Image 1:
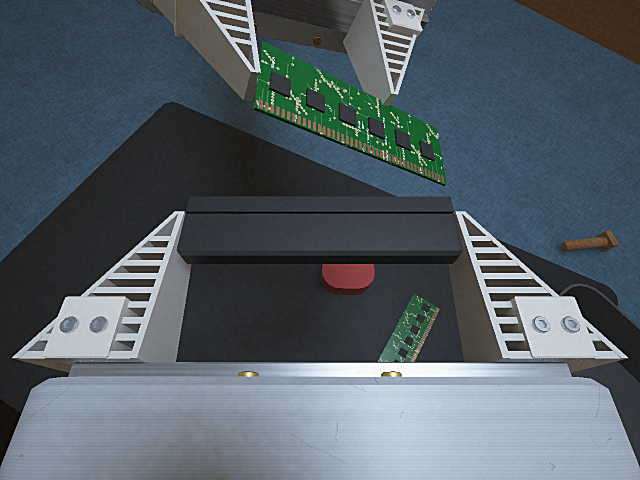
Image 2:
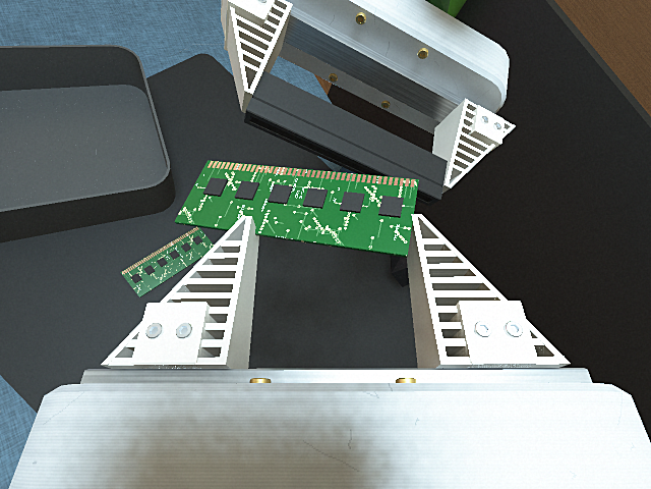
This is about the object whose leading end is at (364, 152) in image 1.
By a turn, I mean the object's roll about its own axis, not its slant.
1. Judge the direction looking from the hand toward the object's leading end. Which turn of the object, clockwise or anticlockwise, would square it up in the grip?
Clockwise

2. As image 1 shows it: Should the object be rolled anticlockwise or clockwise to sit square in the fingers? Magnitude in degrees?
7.3° anticlockwise
